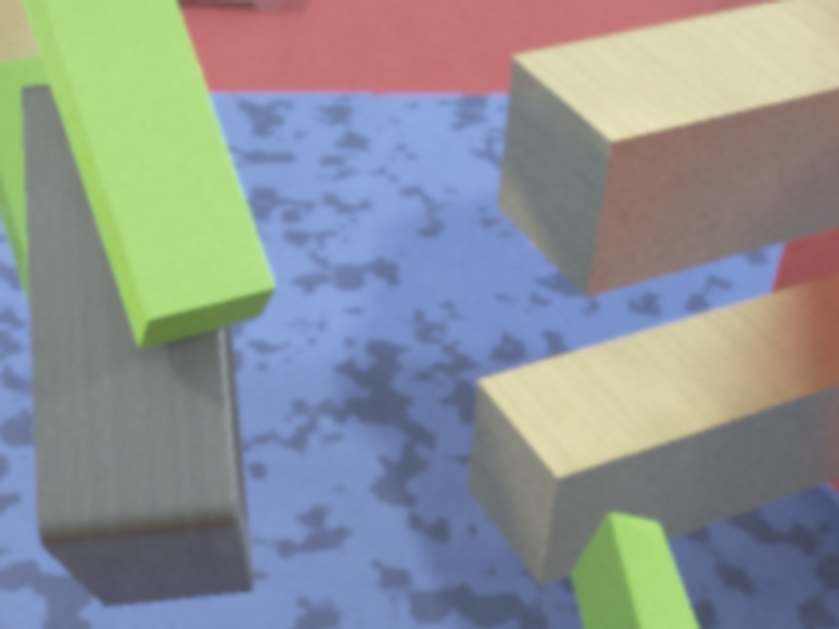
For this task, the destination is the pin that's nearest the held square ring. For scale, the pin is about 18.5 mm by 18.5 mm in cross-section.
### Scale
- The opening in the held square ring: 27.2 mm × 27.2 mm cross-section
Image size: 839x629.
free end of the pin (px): [549, 176]
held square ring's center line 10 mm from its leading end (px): [115, 364]
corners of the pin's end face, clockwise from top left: [512, 56], [612, 140], [586, 298], [496, 206]
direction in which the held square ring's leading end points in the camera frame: [0.99, -0.09, 0.07]
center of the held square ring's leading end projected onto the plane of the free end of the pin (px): [611, 251]

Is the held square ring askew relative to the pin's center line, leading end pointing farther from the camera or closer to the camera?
closer

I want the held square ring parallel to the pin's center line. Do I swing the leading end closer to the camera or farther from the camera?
farther

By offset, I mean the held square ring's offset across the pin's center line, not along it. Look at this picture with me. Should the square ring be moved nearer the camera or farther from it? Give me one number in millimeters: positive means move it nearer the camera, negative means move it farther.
-8.2 mm

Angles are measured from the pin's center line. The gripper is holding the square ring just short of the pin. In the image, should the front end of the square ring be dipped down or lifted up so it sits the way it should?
up

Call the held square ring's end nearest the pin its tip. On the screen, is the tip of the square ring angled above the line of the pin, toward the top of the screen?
No

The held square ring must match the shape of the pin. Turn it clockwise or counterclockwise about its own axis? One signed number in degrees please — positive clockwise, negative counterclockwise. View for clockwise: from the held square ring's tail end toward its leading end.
-32

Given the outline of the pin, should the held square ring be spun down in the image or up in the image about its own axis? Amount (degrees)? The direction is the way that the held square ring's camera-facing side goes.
up, 32°

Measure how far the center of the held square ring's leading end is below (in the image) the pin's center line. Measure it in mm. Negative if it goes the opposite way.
+8.8

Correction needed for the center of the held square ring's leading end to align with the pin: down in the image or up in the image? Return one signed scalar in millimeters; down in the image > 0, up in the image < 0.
-8.8
